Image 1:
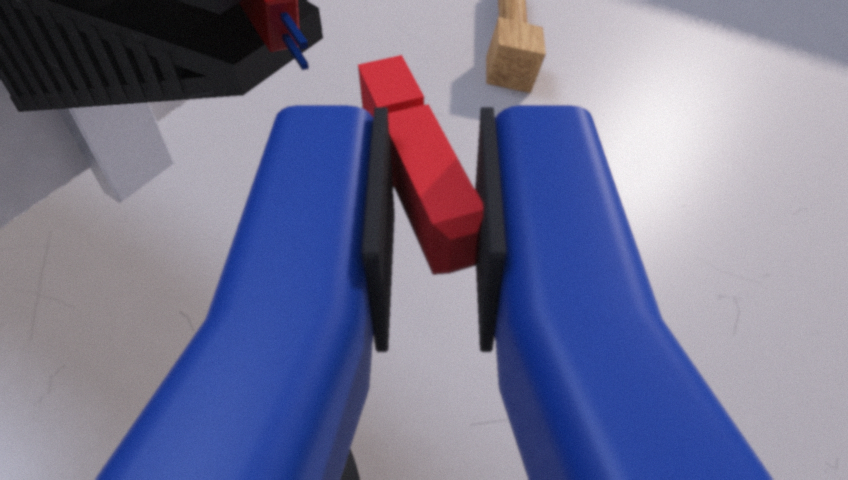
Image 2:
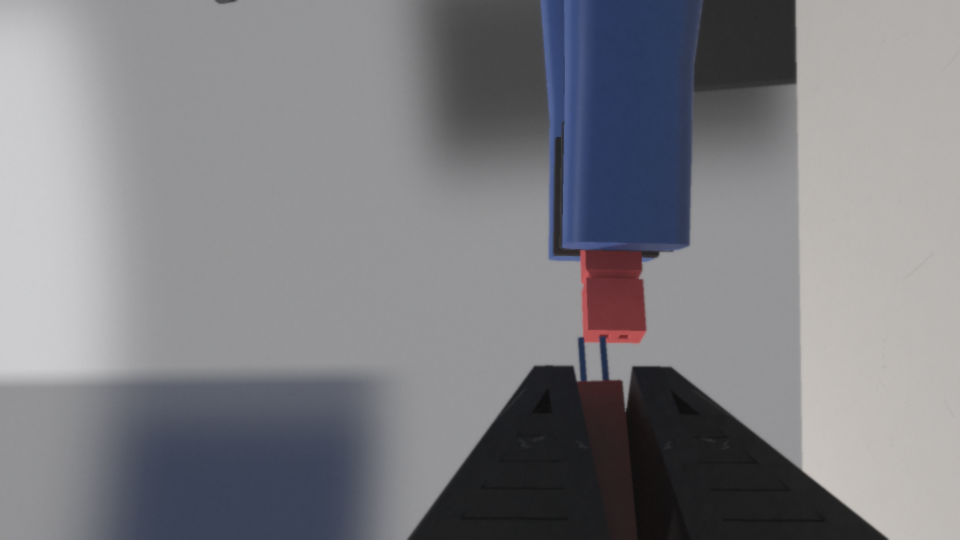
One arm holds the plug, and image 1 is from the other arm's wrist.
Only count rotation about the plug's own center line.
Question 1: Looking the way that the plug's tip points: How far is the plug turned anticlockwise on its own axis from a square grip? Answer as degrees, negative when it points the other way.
6
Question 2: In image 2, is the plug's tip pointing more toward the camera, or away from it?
Away
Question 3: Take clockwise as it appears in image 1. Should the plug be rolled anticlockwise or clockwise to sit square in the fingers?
Anticlockwise
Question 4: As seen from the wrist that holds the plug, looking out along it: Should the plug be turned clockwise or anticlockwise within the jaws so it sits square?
Clockwise
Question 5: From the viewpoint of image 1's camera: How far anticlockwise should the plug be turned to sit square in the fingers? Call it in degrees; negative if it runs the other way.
6
